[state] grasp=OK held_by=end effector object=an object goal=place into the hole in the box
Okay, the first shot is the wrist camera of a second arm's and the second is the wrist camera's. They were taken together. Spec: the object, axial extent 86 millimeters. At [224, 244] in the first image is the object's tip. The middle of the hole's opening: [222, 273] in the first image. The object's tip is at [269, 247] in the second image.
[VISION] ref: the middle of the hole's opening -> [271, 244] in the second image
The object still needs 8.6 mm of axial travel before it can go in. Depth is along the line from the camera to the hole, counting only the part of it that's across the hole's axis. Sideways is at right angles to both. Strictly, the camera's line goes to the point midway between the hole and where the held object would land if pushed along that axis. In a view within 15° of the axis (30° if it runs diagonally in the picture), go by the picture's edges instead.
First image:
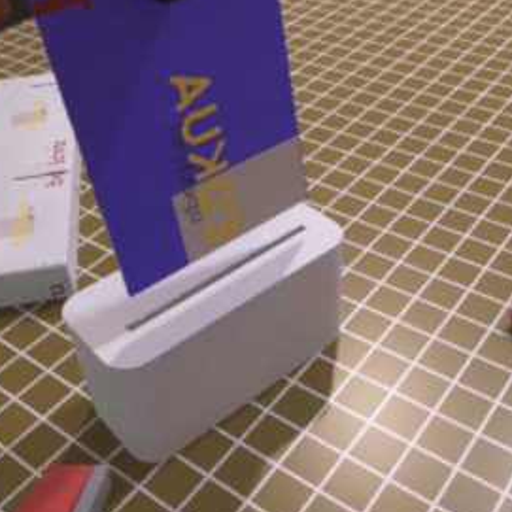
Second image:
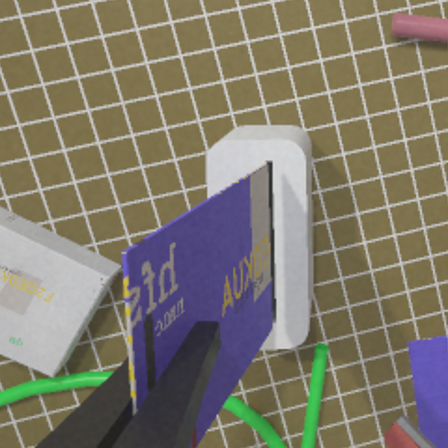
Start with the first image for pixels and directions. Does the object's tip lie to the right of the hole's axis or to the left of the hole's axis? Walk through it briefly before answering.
Tip at [224, 244], hole at [222, 273]
Gap along the axis ≈ 8.6 mm
Pushed straight in, it lands at [228, 271]
Its miss has a component of 5.9 px to the right
Scale that way ≈ 4.04 px/mm
Offset = 5.9 / 4.04 = 1.5 mm
So: Right

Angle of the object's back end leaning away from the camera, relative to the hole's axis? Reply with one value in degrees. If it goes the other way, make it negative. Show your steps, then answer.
Tip at [224, 244]
50 mm back along its center line: [176, 33]
If it were straight, that would be at [200, 41]
The difference has a component of 14.6 px further from the camera
At about 2.03 px/mm, that's 14.6 / 2.03 = 7.2 mm
Its back end leans asin(7.2 / 50) = 8° that way, so its tip points nearer to the camera
So: 8

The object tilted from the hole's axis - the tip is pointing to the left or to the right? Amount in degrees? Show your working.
Tip at [224, 244]
50 mm back along its center line: [176, 33]
If it were straight, that would be at [200, 41]
The difference has a component of 23.4 px to the left
At about 5.11 px/mm, that's 23.4 / 5.11 = 4.6 mm
Its back end leans asin(4.6 / 50) = 5° that way, so its tip points to the right
So: Right, 5°
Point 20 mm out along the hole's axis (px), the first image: [214, 208]
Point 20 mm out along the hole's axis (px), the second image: [263, 264]
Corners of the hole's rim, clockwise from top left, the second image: [265, 162], [272, 162], [276, 321], [270, 322]
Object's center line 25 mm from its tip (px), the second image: [243, 276]
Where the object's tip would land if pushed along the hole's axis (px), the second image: [272, 239]
